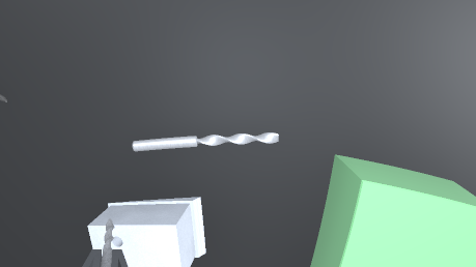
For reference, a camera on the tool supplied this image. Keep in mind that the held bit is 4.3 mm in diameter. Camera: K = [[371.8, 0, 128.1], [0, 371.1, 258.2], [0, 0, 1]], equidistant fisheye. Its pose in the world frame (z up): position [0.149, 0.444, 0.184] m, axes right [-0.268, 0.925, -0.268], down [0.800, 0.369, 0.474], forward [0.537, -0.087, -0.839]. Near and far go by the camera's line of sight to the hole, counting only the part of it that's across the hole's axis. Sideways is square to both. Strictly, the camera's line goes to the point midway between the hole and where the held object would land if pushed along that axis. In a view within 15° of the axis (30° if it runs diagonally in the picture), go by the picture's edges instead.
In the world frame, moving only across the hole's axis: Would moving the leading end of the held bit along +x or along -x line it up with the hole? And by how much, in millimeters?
+x, 10.4 mm

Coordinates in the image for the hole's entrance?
(117, 241)

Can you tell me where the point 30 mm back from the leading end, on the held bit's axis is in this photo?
(107, 255)

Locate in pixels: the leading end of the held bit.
(110, 222)

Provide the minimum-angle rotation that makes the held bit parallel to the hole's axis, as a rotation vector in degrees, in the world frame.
[21, 5, -1]

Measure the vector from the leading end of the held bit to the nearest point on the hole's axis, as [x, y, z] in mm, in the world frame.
[10.4, 5.0, 0.0]

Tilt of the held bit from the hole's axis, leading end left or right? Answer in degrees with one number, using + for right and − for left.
-17.2

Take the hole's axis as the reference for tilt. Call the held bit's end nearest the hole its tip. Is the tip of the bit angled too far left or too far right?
Too far left

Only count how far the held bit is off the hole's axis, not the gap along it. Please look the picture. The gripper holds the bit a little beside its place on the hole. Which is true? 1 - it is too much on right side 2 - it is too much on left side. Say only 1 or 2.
2

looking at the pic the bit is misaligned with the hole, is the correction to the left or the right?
to the right

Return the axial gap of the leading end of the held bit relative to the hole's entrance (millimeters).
3.2 mm

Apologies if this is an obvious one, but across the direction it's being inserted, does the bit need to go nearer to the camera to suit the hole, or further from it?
further

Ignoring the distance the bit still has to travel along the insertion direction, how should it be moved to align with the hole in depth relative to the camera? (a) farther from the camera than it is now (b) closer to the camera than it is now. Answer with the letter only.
a

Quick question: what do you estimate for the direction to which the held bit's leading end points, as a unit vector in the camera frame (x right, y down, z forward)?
[0.00, -0.53, 0.85]

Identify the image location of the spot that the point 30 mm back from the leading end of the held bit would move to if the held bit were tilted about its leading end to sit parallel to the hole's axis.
(80, 251)

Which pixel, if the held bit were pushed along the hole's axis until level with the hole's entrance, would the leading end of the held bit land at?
(113, 220)

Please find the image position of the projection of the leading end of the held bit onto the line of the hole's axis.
(114, 244)

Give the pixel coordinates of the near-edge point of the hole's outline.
(120, 238)

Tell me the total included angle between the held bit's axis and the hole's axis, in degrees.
21.6°
